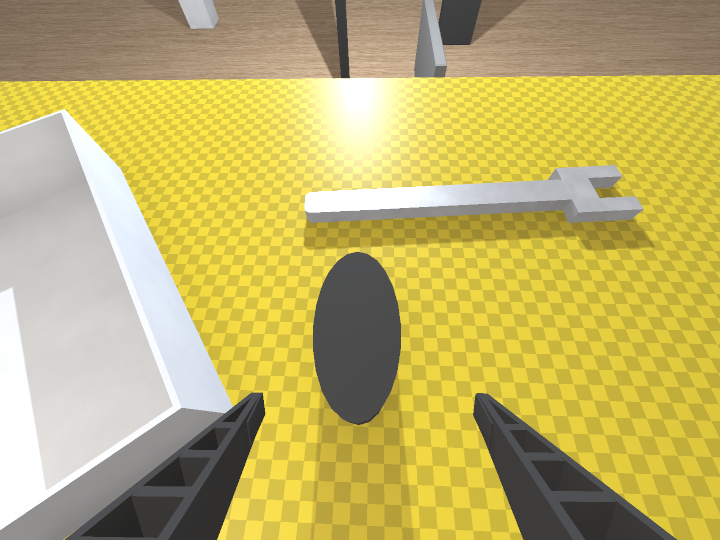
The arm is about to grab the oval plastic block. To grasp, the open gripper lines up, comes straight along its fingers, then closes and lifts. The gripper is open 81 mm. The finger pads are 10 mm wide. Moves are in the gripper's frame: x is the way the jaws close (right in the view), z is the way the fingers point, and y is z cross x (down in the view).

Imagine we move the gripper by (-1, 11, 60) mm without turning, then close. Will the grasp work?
Yes.

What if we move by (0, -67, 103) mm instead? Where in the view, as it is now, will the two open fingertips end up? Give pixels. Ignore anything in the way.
(305, 207) and (428, 206)

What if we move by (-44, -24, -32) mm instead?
(49, 412) and (354, 414)
